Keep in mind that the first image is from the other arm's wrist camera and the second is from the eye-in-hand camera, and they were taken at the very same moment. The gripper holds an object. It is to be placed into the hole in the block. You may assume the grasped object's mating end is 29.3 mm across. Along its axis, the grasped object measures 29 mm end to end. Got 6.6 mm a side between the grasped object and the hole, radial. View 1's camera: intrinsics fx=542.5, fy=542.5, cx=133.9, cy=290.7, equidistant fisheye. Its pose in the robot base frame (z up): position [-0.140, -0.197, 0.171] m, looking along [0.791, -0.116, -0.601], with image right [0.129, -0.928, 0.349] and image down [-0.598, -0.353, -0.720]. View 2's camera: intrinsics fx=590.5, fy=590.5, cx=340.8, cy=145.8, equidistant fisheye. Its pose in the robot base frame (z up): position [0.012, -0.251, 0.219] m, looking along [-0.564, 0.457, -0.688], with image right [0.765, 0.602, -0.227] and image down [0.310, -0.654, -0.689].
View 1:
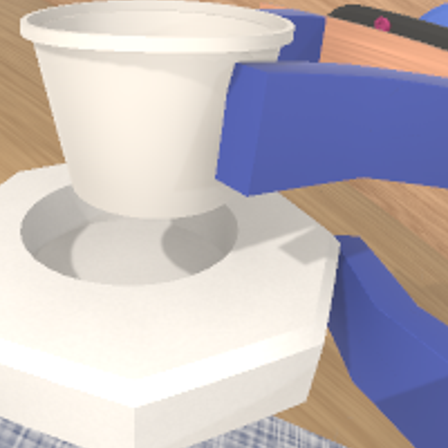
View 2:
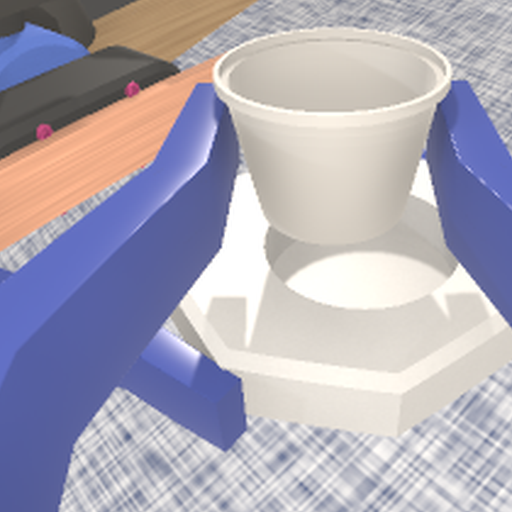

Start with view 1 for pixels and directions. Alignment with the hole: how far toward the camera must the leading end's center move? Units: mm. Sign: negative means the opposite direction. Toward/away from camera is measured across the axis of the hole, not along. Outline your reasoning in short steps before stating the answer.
View 1: leading end at (154, 178), hole at (129, 220)
View 2: leading end at (333, 200), hole at (363, 239)
Let g be the gap along the axis, d the offset away from view 1's camera, and s the offset to the right in view 1
s ≈ 4.6 mm
In view 1 it looks 7.5 mm out along the axis: 0.87 g + 0.49 d - 0.01 s = 7.5
In view 2 it looks -6.2 mm across the axis (right is positive): 0.86 d - 0.51 s = -6.2
Solving: g = 11.2 mm, d = -4.5 mm
=> -4.5
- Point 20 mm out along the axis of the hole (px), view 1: (128, 123)
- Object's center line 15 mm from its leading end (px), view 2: (332, 134)
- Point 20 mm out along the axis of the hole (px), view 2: (364, 159)
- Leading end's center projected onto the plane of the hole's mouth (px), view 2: (333, 243)
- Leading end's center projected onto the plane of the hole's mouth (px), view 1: (153, 232)
